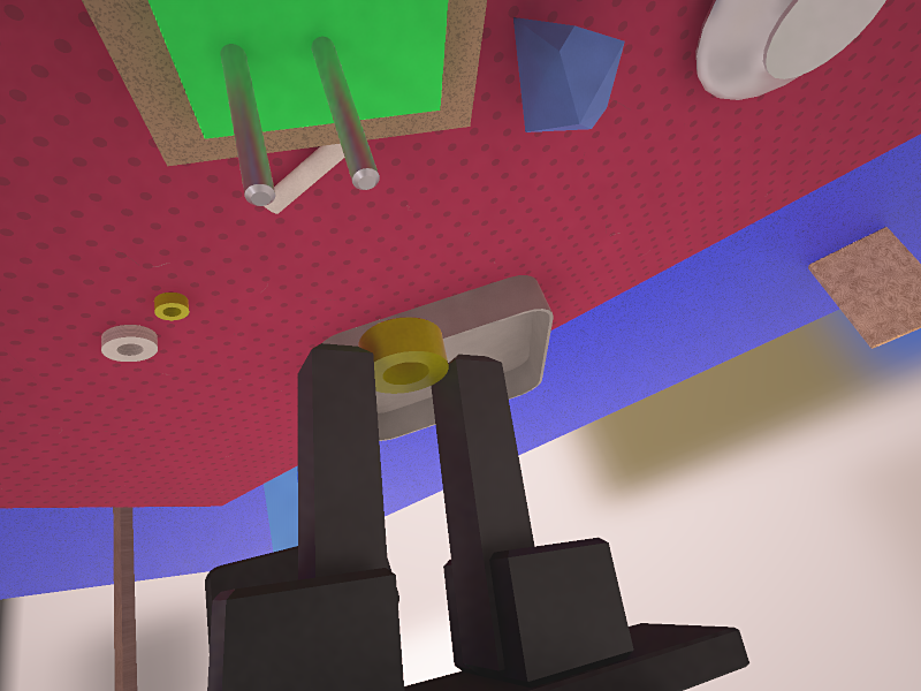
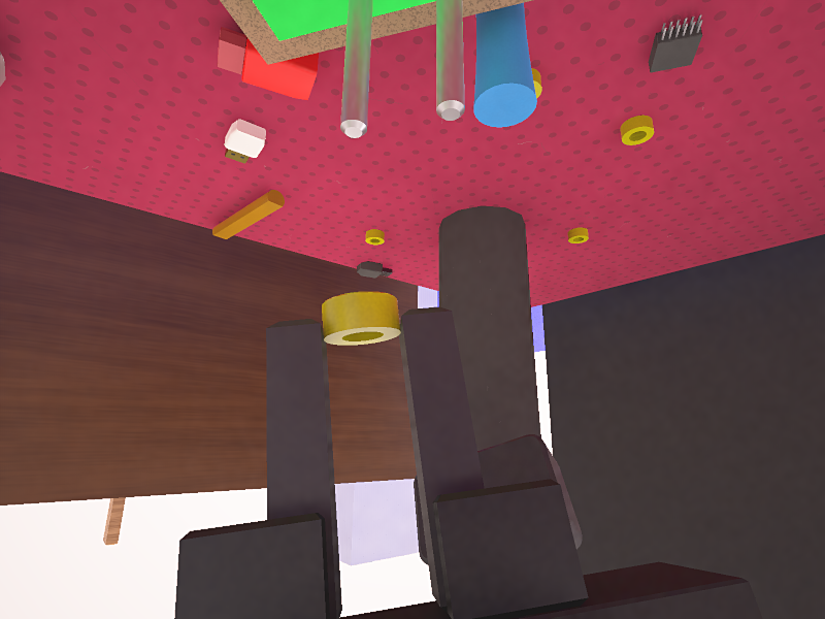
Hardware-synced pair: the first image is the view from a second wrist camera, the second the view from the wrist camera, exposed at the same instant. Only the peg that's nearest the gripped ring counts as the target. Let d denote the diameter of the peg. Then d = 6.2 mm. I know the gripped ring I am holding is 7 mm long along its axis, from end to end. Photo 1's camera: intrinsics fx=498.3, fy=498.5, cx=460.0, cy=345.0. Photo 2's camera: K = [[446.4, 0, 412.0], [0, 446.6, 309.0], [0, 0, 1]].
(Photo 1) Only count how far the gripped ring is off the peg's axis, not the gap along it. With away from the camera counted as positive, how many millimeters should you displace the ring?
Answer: 1 mm
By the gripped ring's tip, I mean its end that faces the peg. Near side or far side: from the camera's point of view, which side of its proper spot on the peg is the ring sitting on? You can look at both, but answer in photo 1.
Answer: Near side
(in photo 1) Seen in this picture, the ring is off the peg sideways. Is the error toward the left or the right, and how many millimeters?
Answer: Toward the left, 3 mm
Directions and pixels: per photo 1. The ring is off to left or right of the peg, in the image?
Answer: Left
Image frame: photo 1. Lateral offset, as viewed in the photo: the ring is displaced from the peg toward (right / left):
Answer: Left
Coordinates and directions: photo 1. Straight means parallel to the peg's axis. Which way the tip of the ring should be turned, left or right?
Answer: It should be turned to the left.
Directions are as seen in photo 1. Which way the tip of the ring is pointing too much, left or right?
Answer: It points too much to the right.
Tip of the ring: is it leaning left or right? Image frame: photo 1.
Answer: Right.
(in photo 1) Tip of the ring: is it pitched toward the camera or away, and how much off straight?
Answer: Away, 4°
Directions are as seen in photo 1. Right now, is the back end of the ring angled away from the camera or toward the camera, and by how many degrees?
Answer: Toward the camera, 4 degrees
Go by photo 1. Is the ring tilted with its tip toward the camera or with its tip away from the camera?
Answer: It's tilted 4° with its tip away from the camera.
